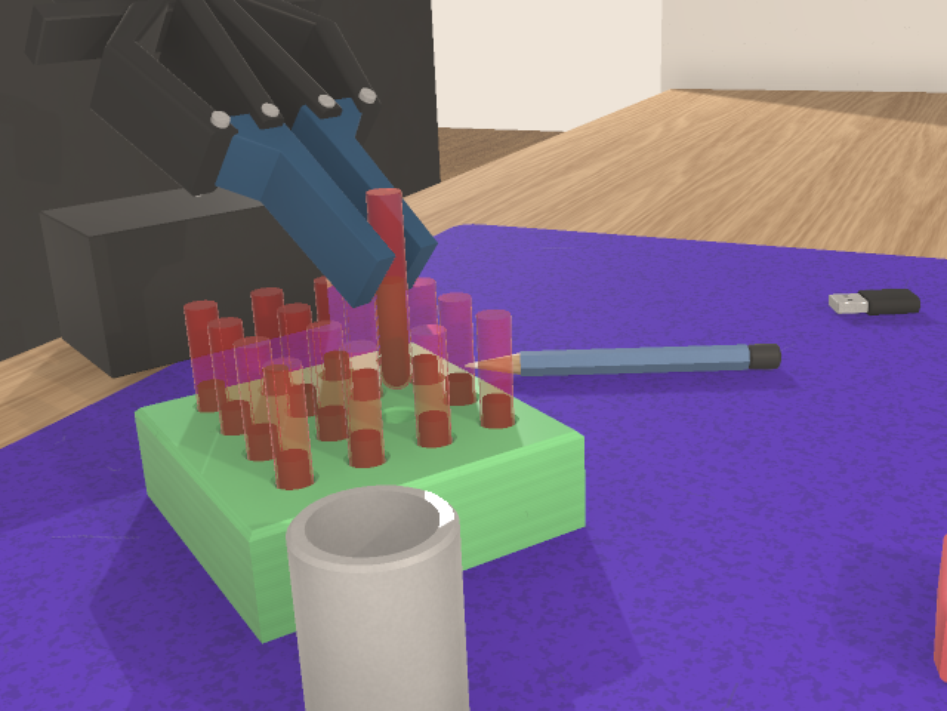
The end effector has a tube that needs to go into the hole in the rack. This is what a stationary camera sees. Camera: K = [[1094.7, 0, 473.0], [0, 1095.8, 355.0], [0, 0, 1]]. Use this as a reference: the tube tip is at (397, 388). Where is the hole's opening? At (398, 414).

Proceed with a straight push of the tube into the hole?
Yes. It's lined up and straight, so push it straight in.

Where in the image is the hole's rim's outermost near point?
(399, 422)

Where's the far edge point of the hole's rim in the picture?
(398, 407)

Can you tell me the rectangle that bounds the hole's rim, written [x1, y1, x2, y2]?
[380, 407, 417, 422]

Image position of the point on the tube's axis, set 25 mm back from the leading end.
(390, 297)

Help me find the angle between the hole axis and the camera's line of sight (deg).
67.1

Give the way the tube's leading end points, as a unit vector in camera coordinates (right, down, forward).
[0.04, 0.94, 0.34]

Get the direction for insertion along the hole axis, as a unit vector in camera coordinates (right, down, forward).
[0.04, 0.94, 0.34]

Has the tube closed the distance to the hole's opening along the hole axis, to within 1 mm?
no

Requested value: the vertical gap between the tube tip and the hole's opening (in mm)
8

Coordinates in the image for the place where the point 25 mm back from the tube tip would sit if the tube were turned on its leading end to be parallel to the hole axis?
(390, 297)

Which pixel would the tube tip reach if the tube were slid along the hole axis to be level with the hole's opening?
(399, 414)
